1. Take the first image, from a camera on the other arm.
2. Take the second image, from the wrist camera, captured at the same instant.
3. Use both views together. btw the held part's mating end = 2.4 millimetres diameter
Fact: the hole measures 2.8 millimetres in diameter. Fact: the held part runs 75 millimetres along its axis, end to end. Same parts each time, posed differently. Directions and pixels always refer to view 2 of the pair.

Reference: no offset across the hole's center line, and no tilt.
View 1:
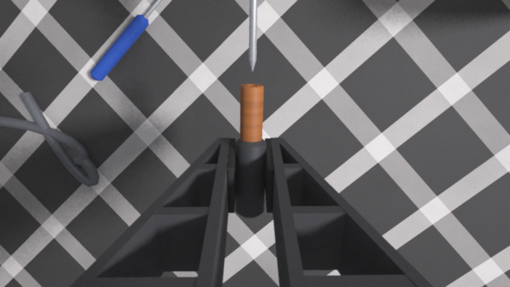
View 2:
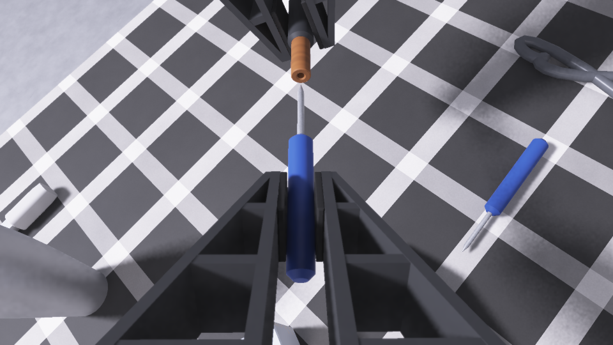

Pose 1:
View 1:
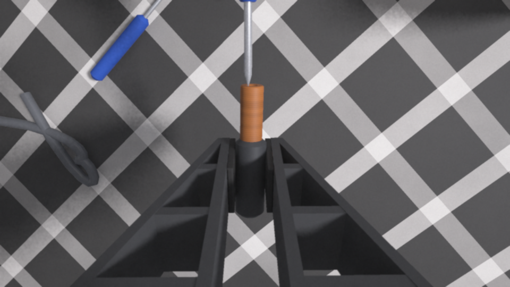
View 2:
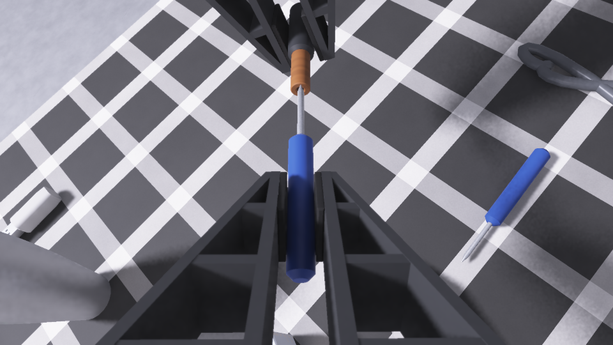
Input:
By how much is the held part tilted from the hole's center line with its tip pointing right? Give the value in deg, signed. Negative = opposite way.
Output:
-1

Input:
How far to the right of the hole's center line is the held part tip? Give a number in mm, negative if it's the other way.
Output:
0.2

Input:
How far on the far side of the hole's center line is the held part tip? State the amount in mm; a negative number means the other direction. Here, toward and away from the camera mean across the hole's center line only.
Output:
-3.0

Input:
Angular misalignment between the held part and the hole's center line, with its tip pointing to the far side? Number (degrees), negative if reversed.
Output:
1
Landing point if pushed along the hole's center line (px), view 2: (300, 84)

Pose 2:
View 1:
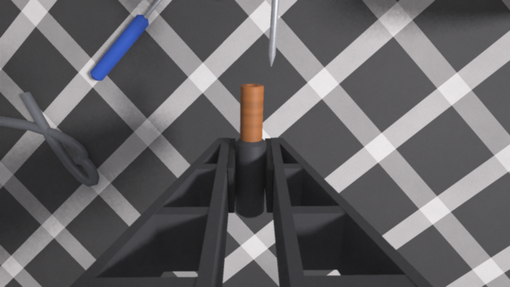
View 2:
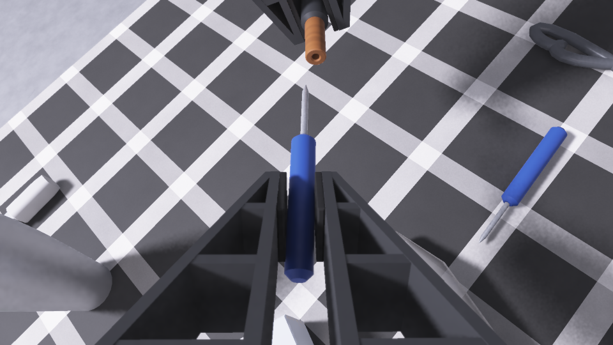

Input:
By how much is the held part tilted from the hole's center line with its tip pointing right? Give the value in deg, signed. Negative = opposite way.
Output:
2

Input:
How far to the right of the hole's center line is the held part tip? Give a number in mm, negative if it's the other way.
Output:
-3.9

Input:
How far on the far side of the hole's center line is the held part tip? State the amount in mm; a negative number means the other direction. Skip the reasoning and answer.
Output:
8.2

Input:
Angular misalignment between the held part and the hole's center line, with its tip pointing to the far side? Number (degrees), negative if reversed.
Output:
0
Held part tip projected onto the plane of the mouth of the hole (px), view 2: (305, 74)

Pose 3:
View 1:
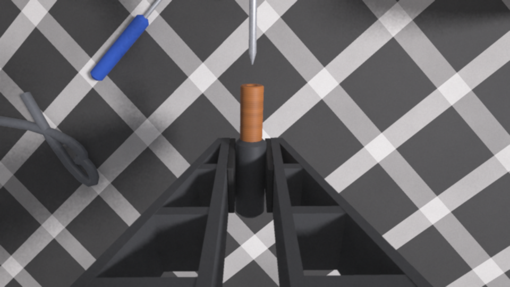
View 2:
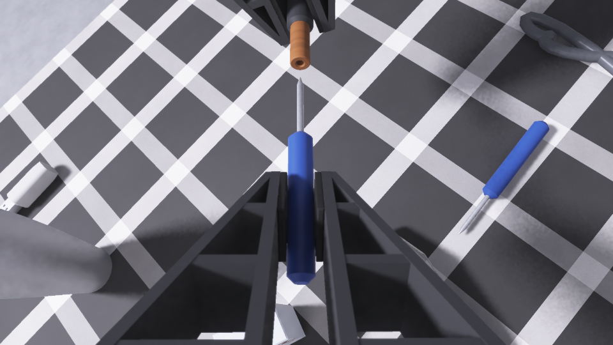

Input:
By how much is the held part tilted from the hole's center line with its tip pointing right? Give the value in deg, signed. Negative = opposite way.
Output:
0

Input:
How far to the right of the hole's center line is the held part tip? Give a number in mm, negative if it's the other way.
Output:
0.0

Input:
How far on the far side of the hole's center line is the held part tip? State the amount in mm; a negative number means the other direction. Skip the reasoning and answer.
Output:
-0.1

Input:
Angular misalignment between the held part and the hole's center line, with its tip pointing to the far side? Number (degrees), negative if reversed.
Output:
0
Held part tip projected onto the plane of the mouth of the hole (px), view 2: (300, 63)

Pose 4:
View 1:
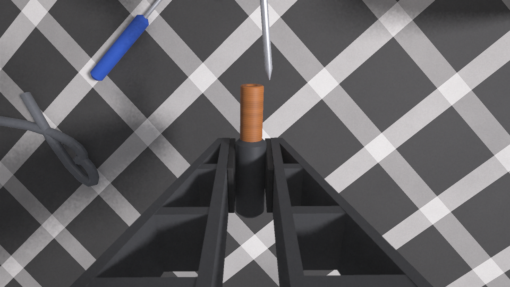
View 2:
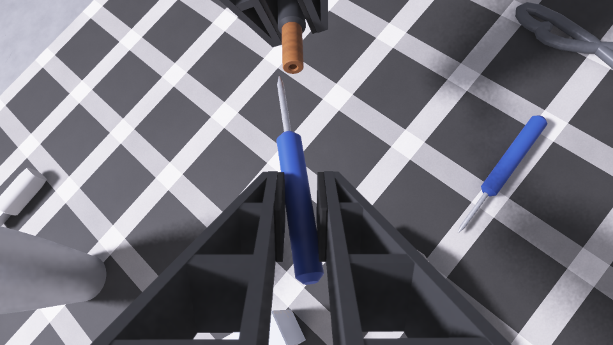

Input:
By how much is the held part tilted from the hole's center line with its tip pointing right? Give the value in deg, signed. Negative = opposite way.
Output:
-6

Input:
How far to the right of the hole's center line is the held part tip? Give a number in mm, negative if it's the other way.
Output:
-5.1

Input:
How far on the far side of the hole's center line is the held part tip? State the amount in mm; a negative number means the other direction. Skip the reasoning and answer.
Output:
2.5

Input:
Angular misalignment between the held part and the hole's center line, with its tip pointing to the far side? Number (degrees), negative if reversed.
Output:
0
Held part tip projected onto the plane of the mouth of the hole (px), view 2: (279, 72)
